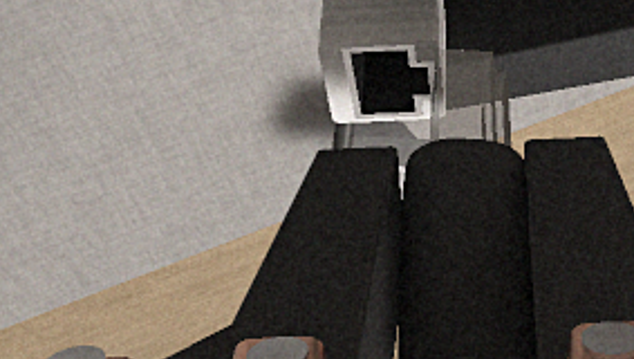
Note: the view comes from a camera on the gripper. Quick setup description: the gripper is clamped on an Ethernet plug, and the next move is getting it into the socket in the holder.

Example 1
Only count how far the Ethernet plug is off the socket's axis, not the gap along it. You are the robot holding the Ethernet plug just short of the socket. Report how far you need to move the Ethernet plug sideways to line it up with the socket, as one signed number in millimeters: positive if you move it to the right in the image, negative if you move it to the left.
-9.6 mm
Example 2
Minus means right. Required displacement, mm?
9.6 mm
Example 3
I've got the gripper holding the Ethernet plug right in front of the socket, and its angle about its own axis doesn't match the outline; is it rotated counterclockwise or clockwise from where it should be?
It's rotated 10° clockwise from where it should be.
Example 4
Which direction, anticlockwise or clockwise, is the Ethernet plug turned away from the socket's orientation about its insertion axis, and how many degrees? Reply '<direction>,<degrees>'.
clockwise,10
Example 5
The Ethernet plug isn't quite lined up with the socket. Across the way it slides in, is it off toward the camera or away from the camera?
toward
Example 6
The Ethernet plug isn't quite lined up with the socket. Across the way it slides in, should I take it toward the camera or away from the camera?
away
